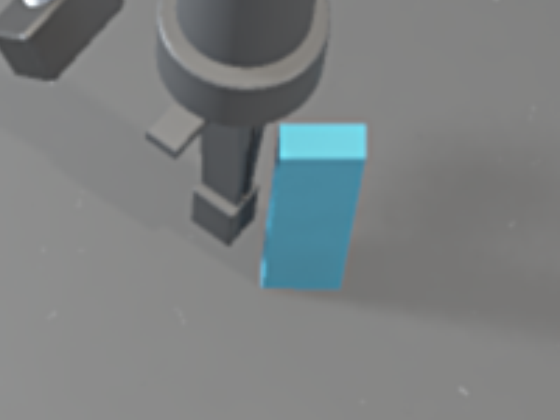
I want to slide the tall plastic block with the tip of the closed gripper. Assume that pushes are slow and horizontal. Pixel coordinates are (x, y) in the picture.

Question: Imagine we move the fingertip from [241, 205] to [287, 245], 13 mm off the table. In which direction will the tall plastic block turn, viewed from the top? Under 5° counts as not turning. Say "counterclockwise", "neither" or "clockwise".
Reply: counterclockwise
